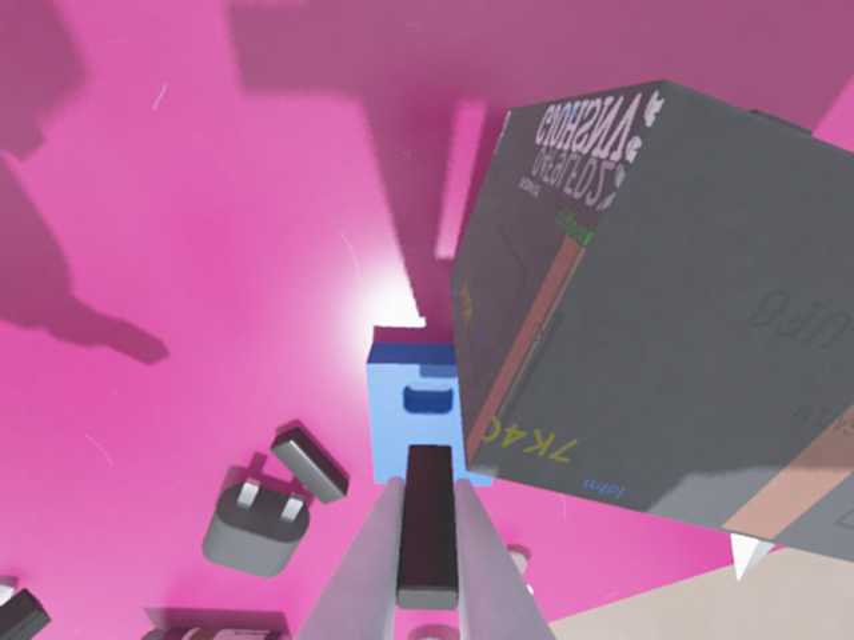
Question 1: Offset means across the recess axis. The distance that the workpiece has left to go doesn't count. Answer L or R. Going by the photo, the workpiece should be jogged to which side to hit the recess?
L
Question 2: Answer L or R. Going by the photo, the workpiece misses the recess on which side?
R
